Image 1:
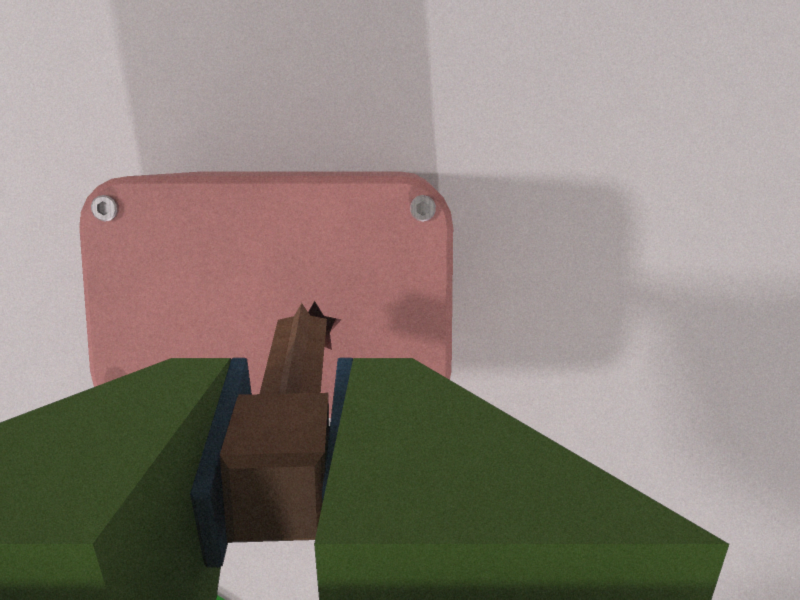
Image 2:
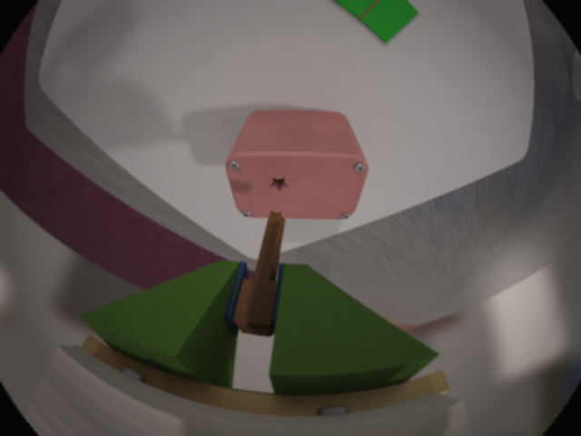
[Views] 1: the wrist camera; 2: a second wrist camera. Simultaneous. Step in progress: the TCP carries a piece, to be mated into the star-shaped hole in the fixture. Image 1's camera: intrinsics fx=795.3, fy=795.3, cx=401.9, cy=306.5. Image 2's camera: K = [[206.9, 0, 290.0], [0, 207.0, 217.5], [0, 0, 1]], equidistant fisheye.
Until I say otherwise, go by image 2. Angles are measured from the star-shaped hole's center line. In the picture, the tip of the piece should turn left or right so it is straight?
left

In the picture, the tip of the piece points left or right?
right

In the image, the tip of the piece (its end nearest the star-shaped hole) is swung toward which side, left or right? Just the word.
right

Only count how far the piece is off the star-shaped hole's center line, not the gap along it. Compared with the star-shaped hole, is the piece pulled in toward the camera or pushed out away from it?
Pushed out

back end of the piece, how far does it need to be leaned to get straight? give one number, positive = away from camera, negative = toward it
+9°

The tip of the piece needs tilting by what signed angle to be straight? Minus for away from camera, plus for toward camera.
+9°

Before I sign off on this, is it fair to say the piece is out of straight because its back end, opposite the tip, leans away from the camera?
No
